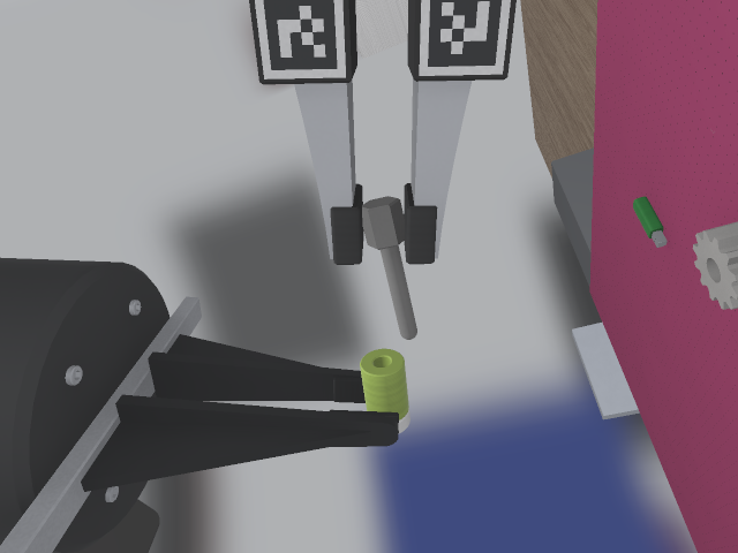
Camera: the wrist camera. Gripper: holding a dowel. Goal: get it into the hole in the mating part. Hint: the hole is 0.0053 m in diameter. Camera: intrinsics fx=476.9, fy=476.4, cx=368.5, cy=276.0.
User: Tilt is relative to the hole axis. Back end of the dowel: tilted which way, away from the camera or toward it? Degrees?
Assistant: Away from the camera, 4°
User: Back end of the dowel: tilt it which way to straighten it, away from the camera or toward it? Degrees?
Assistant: Toward the camera, 4°
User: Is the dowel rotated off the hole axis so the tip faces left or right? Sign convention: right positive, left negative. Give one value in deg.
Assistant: 7
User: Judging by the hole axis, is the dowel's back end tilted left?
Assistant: yes
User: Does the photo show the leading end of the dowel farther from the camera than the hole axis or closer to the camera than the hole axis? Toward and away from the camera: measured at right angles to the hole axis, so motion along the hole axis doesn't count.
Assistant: closer
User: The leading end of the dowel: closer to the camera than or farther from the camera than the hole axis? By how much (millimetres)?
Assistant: closer, 5.3 mm
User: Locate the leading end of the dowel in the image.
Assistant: [410, 338]
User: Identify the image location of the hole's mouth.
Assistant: [381, 361]
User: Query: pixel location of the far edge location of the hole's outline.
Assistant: [381, 355]
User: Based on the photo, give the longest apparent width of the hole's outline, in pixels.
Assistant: 18 px
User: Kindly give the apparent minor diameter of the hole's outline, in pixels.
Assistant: 11 px
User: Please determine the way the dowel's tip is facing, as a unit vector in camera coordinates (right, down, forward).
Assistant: [0.23, 0.89, 0.39]
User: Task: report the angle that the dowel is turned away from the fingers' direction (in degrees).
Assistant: 14°
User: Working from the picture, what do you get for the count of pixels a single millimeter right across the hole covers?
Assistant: 3.4
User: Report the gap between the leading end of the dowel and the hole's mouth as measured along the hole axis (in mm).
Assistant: 10.7 mm
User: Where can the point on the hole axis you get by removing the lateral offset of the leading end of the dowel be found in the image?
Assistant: [378, 330]
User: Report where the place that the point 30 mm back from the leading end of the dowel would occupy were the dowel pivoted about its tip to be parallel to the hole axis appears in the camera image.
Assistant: [401, 236]
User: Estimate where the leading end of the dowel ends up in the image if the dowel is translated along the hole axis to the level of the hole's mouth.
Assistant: [413, 369]
